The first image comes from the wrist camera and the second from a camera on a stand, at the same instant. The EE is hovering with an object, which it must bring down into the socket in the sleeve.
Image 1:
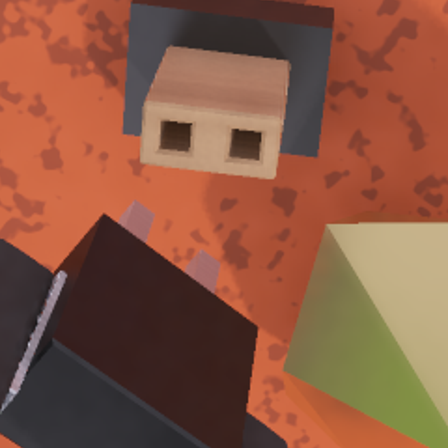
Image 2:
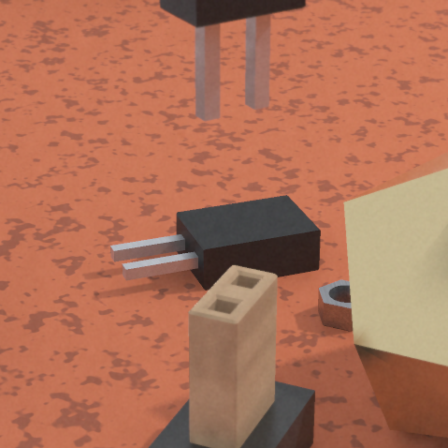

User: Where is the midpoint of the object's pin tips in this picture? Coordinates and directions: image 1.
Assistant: (170, 240)
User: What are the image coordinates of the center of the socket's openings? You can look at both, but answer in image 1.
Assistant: (210, 141)
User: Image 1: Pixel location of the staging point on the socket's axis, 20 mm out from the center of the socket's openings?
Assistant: (192, 207)
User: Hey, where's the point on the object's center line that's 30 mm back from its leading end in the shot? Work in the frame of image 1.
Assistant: (127, 388)
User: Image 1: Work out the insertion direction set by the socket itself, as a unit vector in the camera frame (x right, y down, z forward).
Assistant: [-0.03, -0.42, 0.91]
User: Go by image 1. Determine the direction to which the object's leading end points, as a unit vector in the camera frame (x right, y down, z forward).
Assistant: [-0.03, -0.42, 0.91]
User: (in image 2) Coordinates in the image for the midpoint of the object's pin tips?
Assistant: (232, 111)
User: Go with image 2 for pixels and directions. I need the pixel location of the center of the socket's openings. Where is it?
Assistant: (234, 291)
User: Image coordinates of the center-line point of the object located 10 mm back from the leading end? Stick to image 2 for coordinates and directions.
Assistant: (233, 41)
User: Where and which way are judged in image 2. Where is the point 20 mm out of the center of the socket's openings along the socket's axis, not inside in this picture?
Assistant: (235, 166)
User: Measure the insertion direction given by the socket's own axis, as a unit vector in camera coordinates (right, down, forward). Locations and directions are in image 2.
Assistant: [-0.05, 0.89, 0.45]
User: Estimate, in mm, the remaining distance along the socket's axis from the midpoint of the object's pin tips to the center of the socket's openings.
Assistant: 28.9 mm
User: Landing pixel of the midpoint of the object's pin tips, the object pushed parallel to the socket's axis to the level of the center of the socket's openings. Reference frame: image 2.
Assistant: (231, 295)
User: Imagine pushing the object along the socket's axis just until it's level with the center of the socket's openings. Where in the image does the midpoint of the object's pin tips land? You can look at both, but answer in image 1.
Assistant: (199, 141)
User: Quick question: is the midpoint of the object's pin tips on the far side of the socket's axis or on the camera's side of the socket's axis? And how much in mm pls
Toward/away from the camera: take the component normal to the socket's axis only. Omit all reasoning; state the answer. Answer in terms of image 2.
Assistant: camera's side, 1.1 mm
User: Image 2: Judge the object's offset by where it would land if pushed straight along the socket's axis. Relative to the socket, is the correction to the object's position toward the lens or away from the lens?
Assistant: Away from the lens
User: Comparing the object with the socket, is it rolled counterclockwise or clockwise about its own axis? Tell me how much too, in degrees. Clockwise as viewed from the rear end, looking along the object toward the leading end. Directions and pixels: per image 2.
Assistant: clockwise, 33°
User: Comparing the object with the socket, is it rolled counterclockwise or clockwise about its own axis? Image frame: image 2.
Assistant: clockwise
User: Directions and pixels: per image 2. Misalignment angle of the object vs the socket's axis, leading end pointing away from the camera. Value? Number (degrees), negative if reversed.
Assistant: 0
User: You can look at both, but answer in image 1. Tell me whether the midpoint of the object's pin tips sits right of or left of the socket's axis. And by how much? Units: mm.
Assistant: left, 1.1 mm
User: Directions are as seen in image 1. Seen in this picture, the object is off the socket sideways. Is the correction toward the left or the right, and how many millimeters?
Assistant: Toward the right, 1.1 mm
